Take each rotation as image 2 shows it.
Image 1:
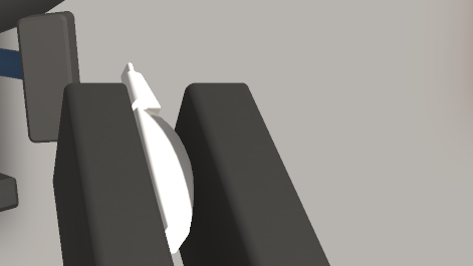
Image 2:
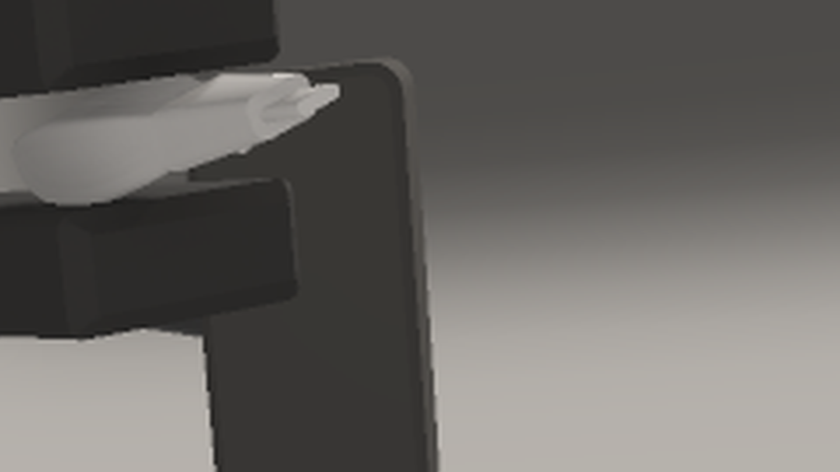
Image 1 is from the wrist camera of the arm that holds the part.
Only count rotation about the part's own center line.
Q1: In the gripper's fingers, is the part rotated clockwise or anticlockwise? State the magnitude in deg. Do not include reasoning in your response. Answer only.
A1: Anticlockwise, 18°
